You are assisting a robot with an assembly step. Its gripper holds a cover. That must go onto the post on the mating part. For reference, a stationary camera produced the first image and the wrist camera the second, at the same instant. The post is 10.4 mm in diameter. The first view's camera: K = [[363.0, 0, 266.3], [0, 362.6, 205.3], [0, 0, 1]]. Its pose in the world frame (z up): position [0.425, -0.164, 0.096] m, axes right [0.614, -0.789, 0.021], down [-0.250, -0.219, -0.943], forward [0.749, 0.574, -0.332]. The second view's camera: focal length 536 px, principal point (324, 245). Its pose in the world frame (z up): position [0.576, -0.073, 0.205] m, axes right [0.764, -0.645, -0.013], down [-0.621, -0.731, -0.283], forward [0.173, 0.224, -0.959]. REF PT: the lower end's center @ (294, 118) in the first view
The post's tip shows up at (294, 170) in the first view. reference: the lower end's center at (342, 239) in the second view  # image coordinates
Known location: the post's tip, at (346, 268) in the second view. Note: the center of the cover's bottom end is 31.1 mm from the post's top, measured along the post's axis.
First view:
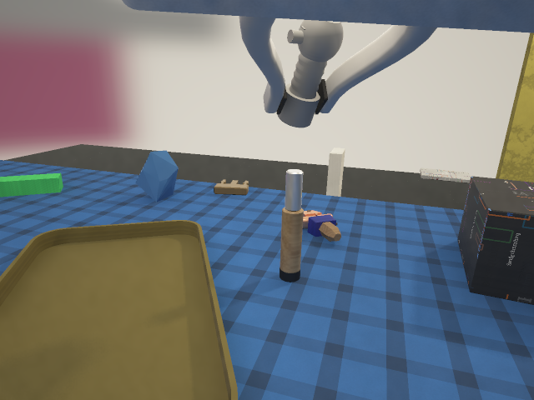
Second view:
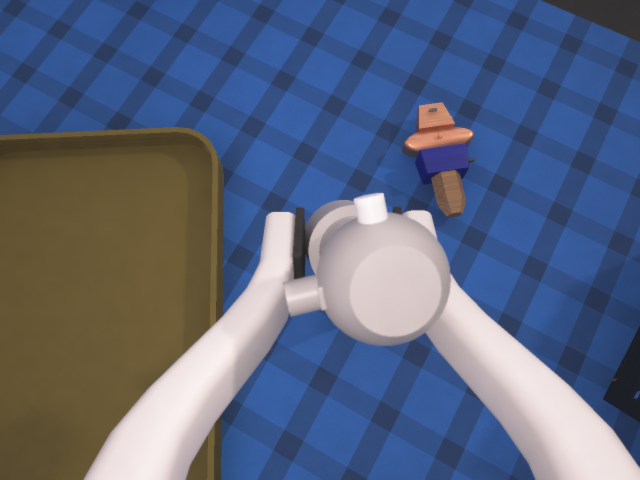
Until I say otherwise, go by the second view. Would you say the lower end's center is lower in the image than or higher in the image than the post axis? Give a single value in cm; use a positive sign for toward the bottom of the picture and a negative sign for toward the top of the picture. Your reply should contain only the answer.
0.01

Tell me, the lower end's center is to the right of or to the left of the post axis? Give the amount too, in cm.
0.18 cm left

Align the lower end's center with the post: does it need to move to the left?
No

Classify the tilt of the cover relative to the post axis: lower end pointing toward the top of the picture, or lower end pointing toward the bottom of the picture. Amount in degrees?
25° up

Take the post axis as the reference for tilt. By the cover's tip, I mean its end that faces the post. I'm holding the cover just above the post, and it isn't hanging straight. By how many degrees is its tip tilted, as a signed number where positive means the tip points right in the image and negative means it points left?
-7°

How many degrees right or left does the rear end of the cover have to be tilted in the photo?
7° left.
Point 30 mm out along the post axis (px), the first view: (297, 120)
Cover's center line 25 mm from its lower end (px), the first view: (307, 77)
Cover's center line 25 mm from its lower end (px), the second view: (360, 256)
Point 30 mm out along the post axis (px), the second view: (349, 240)
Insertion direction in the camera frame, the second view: [0.01, 0.28, 0.96]
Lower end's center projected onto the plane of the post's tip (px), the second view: (340, 269)
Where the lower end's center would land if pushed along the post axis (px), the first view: (291, 170)
